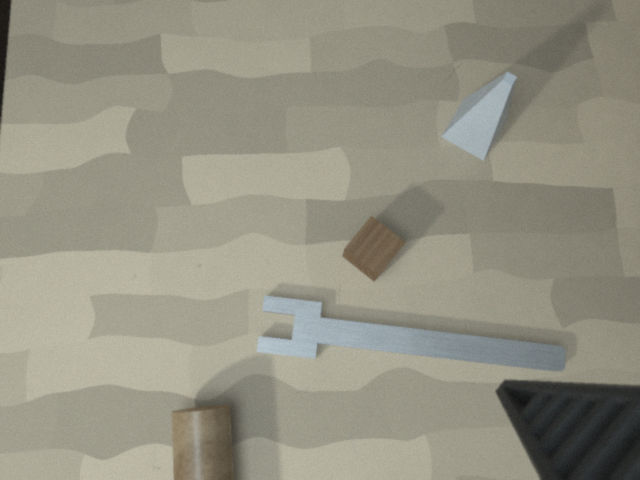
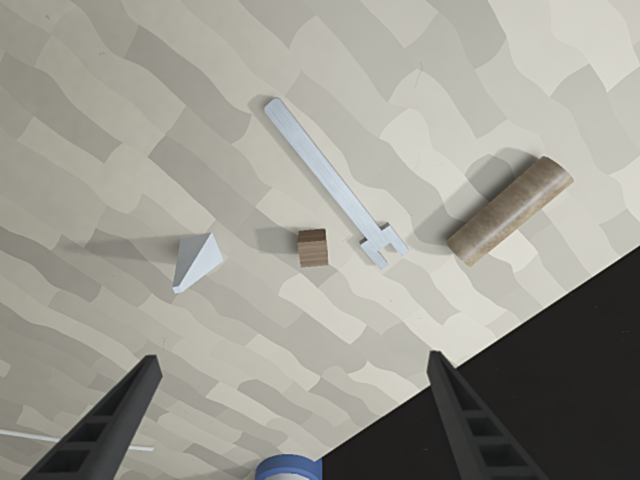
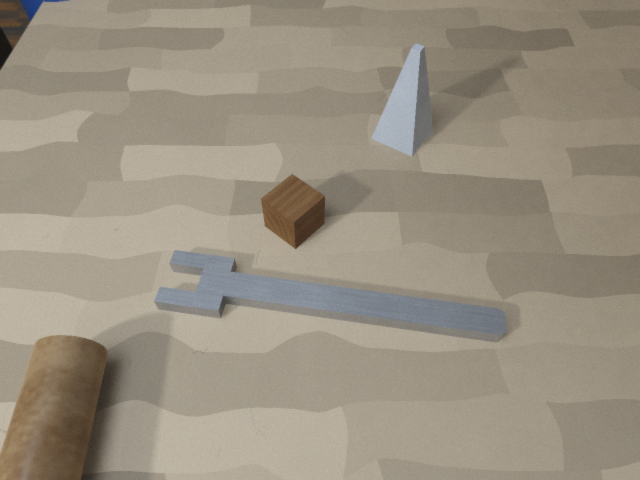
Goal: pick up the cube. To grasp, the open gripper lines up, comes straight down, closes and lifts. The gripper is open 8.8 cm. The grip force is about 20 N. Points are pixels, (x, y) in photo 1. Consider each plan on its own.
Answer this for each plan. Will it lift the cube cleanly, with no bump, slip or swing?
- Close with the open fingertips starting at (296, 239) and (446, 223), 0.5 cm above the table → No
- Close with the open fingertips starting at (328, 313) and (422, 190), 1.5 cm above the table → Yes
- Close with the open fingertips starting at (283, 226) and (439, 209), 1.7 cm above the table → No
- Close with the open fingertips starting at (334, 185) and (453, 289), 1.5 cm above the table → Yes
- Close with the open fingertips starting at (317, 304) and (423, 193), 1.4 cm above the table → Yes
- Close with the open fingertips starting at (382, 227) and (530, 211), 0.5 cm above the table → No
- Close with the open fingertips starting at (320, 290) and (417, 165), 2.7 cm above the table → No
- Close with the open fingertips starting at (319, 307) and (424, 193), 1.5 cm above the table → Yes
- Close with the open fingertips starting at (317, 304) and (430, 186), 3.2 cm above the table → No
